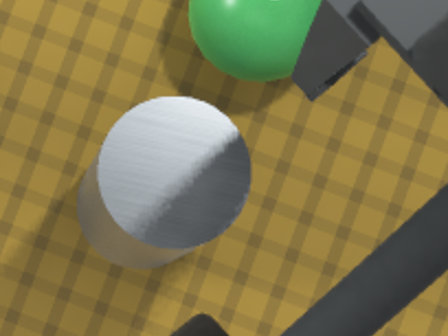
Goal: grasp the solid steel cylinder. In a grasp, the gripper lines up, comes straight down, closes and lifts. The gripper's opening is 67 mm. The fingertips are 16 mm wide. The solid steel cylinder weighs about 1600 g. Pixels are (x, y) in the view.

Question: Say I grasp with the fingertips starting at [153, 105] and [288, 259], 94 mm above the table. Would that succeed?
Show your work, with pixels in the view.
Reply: Way in: a finger hits the solid steel cylinder at [141, 110].
Answer: No.
